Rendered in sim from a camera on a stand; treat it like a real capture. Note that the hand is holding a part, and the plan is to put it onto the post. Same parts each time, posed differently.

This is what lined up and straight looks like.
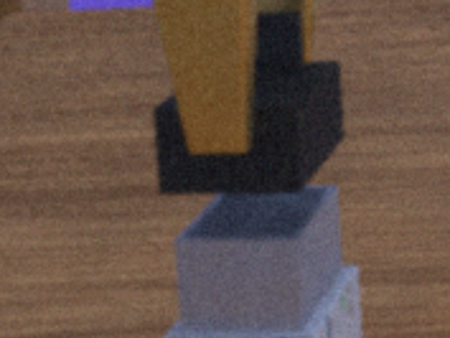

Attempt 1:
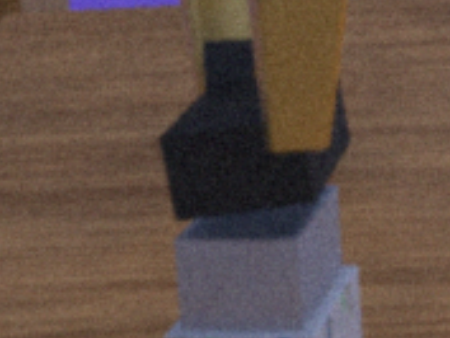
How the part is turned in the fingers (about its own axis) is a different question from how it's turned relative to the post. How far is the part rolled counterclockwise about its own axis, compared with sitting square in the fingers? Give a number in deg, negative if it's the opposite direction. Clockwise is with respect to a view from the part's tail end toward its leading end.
-27
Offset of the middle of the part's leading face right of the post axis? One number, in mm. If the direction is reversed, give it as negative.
2.8
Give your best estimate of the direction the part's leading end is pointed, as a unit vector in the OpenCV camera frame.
[0.18, 0.97, 0.16]

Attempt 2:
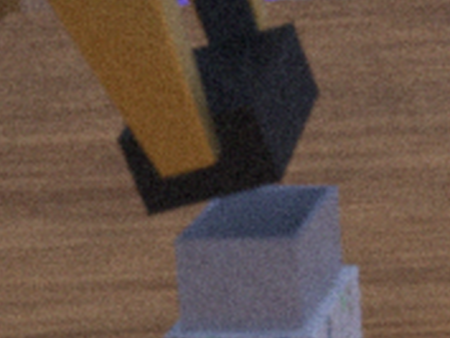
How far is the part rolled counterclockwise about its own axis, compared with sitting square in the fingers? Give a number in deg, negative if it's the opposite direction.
0
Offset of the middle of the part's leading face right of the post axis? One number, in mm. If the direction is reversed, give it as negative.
-4.6
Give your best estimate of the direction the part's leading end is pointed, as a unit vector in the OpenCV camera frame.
[0.31, 0.90, 0.29]

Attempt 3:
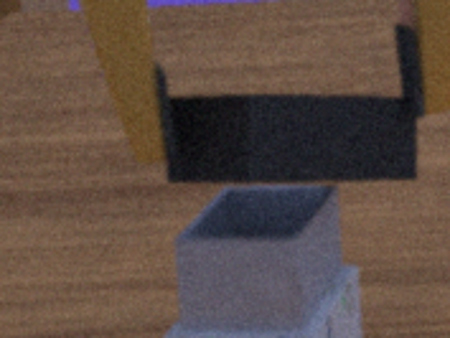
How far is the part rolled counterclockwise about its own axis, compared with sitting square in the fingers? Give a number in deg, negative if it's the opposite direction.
28
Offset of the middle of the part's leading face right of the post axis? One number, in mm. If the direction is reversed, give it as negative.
9.2
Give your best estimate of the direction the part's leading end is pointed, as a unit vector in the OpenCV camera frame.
[0.01, 1.00, -0.10]

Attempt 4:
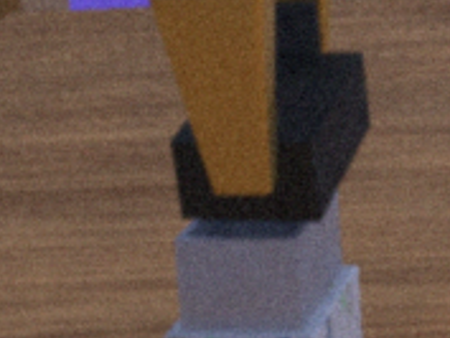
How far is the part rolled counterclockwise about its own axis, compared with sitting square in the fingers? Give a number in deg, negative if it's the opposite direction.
-3
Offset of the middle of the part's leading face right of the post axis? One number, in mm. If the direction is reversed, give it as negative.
6.2
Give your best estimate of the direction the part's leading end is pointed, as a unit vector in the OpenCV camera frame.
[0.09, 0.93, 0.35]

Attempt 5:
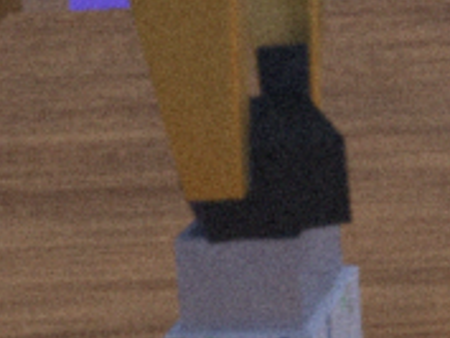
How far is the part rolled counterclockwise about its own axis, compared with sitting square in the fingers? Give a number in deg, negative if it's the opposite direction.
24
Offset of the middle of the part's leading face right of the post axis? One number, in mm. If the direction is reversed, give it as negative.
0.9
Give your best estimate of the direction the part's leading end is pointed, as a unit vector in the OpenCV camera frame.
[0.08, 0.98, 0.18]

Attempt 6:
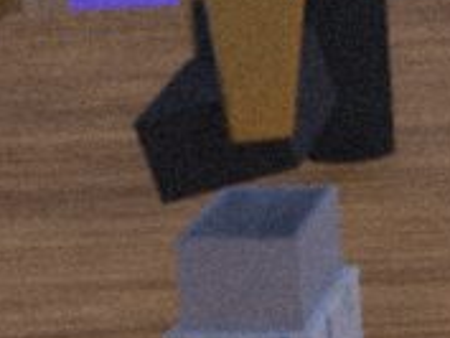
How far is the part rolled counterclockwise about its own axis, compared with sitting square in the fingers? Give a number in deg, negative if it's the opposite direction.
-21
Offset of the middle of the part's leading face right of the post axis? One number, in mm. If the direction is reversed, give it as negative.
-0.3
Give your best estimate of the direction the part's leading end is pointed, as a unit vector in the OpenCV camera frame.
[0.30, 0.93, 0.19]

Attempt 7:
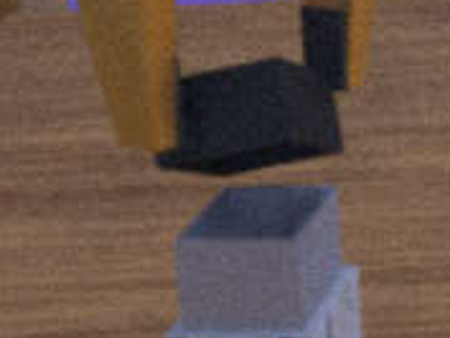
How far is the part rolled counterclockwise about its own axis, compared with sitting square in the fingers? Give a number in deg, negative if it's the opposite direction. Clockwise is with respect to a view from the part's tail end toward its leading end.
29
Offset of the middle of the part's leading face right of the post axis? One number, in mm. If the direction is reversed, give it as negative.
-0.2
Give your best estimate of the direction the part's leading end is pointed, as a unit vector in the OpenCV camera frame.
[0.19, 0.97, -0.18]
